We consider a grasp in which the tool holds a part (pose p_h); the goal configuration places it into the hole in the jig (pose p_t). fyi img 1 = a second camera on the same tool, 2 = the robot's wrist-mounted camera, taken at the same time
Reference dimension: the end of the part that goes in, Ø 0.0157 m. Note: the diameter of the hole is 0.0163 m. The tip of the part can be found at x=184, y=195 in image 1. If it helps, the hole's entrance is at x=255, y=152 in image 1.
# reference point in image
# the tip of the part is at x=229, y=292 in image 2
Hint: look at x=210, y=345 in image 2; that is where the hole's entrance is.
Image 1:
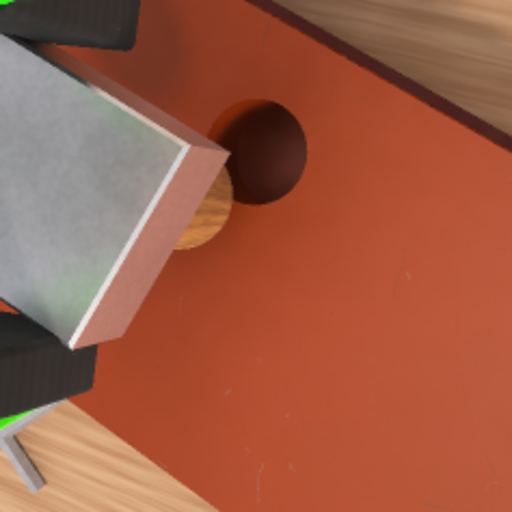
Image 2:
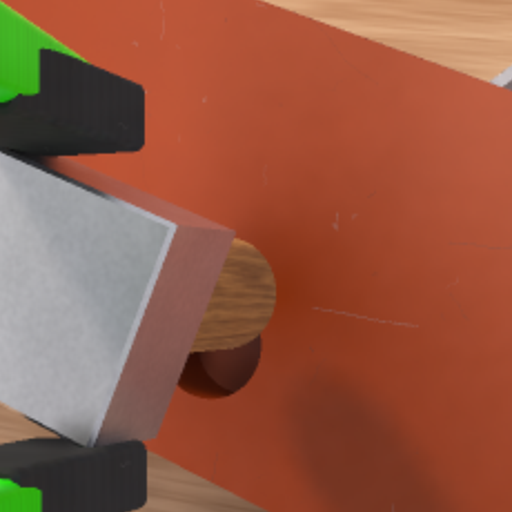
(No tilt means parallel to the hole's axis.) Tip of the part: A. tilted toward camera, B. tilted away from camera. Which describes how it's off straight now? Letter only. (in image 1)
B
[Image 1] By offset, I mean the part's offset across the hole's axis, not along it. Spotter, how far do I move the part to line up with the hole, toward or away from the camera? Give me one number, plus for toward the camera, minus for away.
+7 mm
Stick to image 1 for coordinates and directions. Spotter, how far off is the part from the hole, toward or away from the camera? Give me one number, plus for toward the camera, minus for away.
-7 mm
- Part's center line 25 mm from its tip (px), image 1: x=126, y=192
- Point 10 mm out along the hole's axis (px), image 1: x=234, y=149
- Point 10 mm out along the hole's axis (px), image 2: x=185, y=346
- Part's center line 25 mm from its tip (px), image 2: x=152, y=292
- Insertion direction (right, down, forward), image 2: [0.37, 0.00, 0.93]
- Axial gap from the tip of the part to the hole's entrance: 10 mm
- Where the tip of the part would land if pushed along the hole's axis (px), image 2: x=252, y=294
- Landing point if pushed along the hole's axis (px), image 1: x=207, y=195
